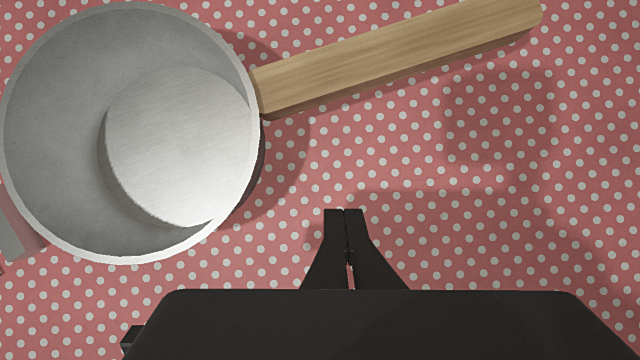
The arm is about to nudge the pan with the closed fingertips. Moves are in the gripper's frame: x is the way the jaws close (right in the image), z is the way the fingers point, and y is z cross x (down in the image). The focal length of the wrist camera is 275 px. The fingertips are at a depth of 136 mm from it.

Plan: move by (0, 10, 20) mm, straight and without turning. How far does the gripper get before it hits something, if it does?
All the way

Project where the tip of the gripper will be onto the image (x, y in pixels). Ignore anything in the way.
(339, 211)

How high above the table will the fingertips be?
8 mm

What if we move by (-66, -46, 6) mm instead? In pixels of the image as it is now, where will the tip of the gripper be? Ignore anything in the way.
(198, 118)

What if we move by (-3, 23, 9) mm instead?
(334, 240)
